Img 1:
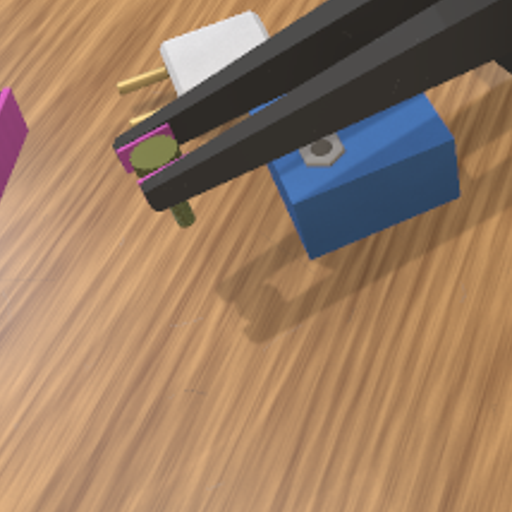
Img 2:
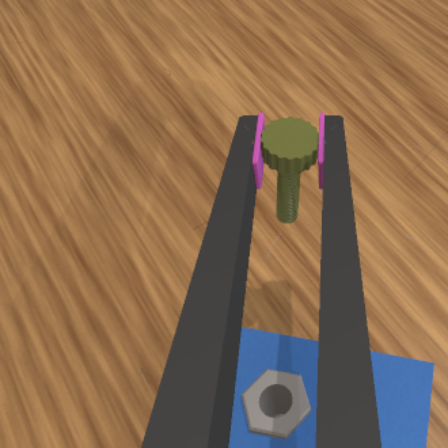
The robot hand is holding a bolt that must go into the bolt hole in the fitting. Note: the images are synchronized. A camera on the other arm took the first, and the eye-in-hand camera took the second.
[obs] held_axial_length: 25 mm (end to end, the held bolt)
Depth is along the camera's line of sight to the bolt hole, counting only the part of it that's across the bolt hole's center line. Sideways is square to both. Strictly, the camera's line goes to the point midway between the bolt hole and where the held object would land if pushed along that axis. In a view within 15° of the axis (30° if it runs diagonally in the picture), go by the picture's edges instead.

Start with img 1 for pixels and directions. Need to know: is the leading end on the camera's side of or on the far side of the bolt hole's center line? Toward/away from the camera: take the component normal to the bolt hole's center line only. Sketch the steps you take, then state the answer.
Img 1: leading end at (186, 221), bolt hole at (321, 147)
Img 2: leading end at (287, 215), bolt hole at (275, 400)
Let g be the gap along the axis, d the offset away from img 1's camera, and s the offset to the right in img 1
s ≈ -40.1 mm
In img 1 it looks -9.6 mm out along the axis: 0.68 g + 0.73 d + 0.08 s = -9.6
In img 2 it looks 10.1 mm across the axis (right is positive): 0.88 d - 0.48 s = 10.1
Solving: g = 1.8 mm, d = -10.4 mm
So: Camera's side

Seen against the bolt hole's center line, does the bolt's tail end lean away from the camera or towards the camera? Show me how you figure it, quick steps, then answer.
If it were straight, the bolt would be seen about 42° from end-on
It's seen about 47° from end-on
Its tail end leans 47 - 42 = 5° away from the camera, so its leading end points towards the camera
So: Away
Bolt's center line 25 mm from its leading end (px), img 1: (154, 153)
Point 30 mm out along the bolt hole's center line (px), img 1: (300, 69)
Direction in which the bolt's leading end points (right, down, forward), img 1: [0.14, 0.71, 0.69]
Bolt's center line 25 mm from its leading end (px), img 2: (290, 138)
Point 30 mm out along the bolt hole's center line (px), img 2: (260, 320)
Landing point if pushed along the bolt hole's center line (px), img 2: (287, 220)
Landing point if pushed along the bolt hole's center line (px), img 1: (188, 225)

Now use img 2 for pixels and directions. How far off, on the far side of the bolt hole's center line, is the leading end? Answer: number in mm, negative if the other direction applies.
40.8

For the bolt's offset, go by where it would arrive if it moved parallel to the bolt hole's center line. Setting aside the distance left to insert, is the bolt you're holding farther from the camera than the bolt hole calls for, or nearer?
Farther
